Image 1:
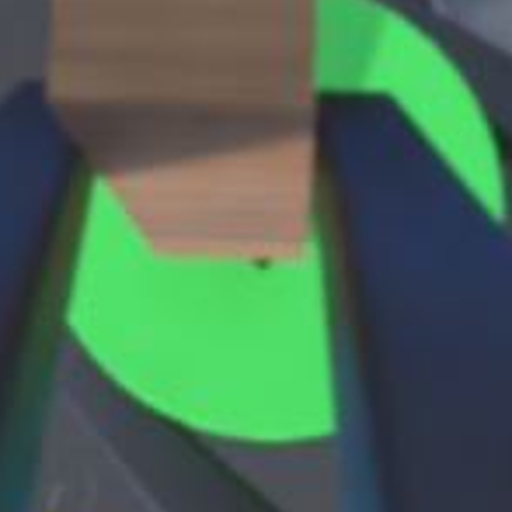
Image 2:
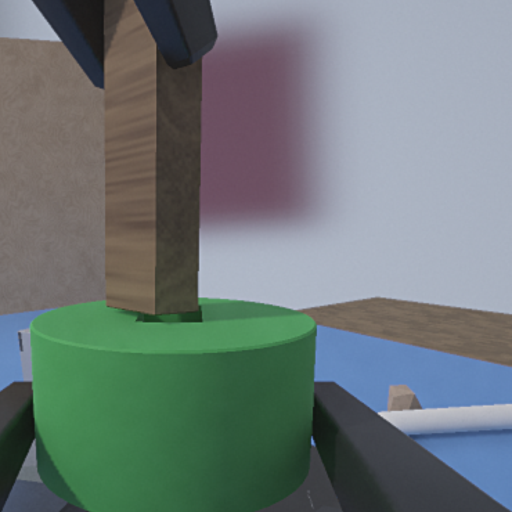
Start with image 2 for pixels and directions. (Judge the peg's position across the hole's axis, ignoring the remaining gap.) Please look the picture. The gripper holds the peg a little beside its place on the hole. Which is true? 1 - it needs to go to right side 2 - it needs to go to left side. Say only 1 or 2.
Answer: 1
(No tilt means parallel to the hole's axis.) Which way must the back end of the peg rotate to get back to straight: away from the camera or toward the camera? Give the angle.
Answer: Toward the camera, 3°
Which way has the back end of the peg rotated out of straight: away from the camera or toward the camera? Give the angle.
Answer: Away from the camera, 3°
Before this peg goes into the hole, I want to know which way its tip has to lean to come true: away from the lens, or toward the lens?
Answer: Away from the lens
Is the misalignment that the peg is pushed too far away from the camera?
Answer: No
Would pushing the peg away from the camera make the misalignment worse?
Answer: No
